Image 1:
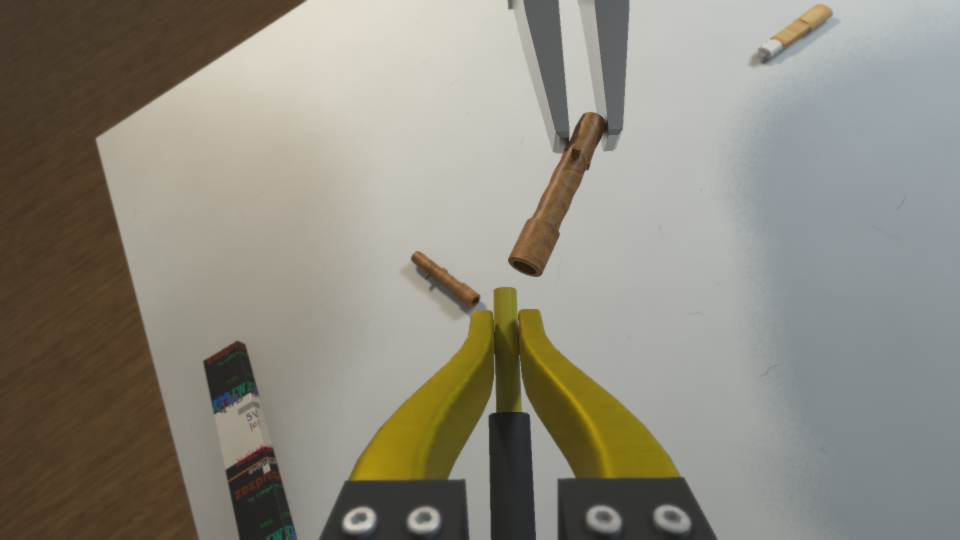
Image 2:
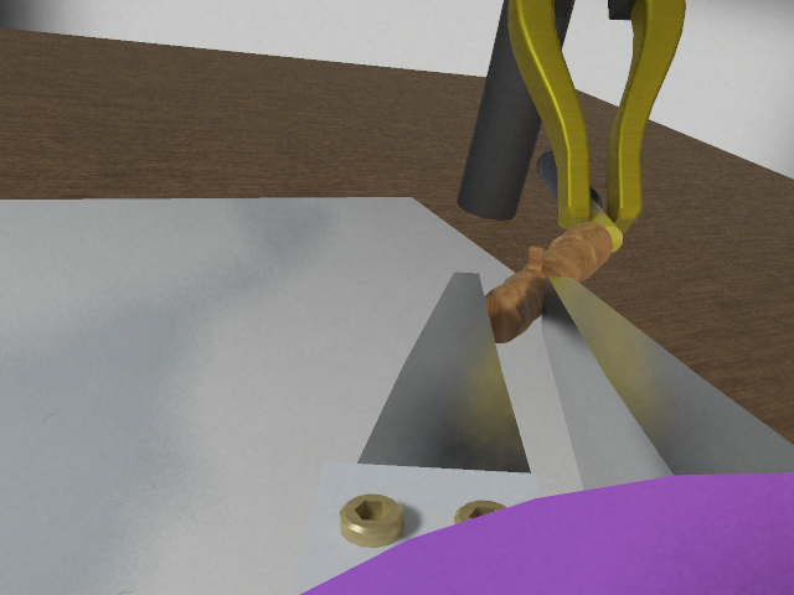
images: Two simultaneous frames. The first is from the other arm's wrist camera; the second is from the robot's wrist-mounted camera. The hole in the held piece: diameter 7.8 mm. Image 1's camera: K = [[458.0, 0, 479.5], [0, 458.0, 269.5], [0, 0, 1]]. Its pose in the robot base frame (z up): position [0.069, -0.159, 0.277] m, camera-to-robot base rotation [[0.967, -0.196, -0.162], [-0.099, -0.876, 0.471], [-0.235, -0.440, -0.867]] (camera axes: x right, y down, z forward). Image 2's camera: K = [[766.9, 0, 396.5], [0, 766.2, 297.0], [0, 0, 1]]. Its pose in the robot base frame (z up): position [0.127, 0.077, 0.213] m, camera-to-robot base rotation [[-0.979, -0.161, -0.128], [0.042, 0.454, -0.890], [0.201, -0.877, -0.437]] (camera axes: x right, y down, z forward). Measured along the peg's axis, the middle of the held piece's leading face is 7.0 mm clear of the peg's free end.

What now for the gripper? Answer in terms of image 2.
Swing the held piece's rear end 26° right, pivoting on its leading end. Move the held piece 6 mm right and 1 mm down in the image. Then guide it straight on.
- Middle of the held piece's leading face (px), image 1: x=524, y=267
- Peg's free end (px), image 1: x=504, y=290
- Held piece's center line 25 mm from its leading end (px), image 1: x=555, y=202
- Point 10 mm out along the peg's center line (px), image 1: x=503, y=260
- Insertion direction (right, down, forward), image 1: [0.01, 0.93, -0.36]
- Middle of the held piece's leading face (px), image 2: x=589, y=244
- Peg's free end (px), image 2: x=608, y=239
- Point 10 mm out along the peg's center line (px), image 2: x=617, y=251
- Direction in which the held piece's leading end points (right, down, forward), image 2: [0.49, -0.29, 0.83]
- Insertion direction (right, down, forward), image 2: [0.05, -0.34, 0.94]
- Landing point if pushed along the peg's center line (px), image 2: x=584, y=236
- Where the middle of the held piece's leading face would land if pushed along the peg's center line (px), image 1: x=525, y=289
